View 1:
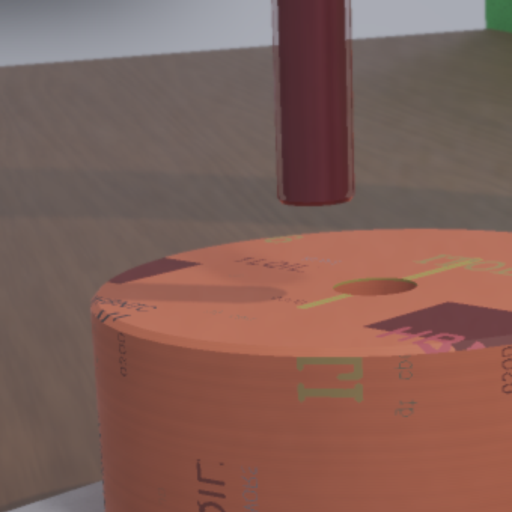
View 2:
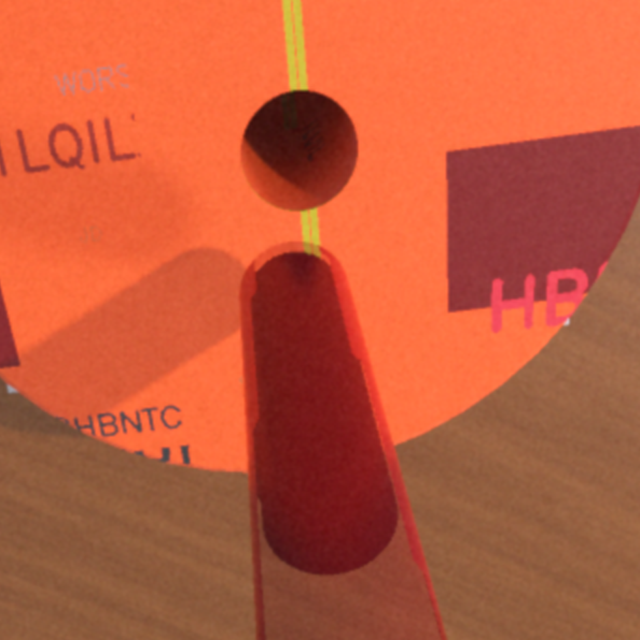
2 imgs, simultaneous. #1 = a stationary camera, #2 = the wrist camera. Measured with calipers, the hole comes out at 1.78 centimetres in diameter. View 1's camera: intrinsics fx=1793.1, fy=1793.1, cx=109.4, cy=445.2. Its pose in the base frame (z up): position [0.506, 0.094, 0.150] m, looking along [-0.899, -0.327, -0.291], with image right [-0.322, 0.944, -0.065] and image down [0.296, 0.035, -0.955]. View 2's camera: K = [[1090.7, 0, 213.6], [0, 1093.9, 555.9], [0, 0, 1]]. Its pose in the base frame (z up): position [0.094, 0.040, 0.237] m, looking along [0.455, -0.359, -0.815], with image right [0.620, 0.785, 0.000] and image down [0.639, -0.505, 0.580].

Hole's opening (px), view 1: [375, 286]
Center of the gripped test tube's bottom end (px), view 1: [315, 200]
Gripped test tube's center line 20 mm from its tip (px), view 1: [313, 101]
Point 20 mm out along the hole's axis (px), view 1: [372, 192]
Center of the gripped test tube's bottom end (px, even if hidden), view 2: [293, 292]
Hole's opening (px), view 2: [299, 152]
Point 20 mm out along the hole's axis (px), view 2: [308, 193]
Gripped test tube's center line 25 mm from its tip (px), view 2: [305, 368]
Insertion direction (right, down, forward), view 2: [0.00, -0.58, 0.81]
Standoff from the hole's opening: 20.1 mm
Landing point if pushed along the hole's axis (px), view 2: [286, 244]
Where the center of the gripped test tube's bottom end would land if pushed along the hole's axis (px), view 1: [319, 296]

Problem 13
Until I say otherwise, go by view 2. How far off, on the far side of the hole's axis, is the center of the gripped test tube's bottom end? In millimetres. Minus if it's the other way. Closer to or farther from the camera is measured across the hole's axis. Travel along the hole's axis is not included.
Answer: +13.3

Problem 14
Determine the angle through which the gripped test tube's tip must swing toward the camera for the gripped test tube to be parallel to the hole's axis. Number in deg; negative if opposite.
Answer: +1

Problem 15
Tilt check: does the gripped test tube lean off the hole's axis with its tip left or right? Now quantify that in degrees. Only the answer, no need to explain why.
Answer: 0°
